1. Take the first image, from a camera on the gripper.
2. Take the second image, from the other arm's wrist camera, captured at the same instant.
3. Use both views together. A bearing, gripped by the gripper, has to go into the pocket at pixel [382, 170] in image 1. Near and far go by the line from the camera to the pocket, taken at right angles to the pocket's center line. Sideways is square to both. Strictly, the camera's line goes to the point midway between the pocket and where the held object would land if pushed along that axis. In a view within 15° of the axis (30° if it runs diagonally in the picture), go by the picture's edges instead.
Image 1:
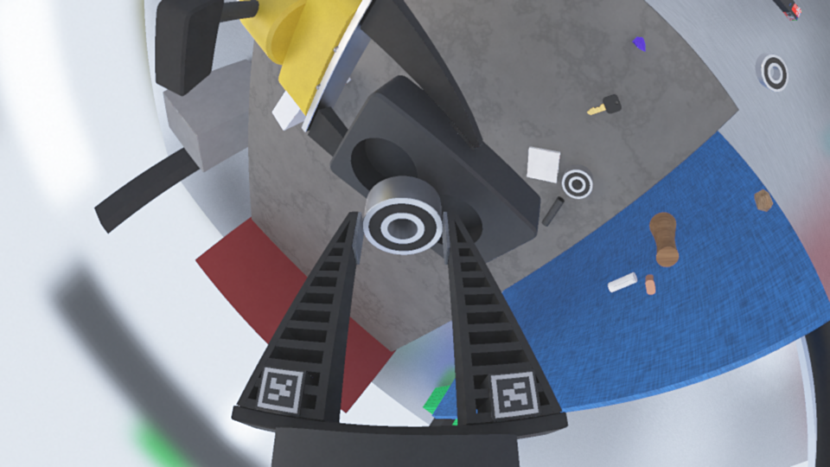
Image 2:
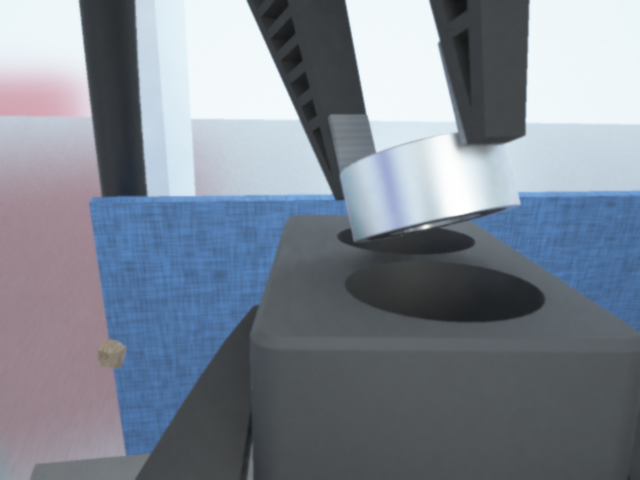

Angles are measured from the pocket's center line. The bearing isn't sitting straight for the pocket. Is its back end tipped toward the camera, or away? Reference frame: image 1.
Toward
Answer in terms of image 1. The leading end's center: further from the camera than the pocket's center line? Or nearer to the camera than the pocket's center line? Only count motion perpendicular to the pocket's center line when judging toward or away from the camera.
Further
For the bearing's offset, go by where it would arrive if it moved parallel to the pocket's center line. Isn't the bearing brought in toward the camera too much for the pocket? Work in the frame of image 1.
No
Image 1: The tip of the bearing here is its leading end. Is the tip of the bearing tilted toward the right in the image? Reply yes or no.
no
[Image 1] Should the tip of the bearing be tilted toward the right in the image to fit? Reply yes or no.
yes
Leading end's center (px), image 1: [403, 206]
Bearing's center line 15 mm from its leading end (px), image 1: [402, 225]
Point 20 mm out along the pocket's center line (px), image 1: [366, 191]
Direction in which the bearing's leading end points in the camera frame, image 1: [0.00, -0.73, 0.69]
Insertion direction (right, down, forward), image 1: [0.36, -0.69, 0.63]
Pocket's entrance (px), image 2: [441, 286]
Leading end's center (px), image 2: [434, 224]
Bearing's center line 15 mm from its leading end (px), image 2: [421, 168]
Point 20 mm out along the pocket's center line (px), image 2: [446, 196]
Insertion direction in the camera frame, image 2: [-0.01, 0.97, 0.22]
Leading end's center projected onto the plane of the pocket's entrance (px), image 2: [432, 260]
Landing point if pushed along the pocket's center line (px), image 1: [409, 196]
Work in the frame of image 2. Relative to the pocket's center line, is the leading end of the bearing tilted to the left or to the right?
Right
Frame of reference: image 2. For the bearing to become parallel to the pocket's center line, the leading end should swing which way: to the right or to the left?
Left
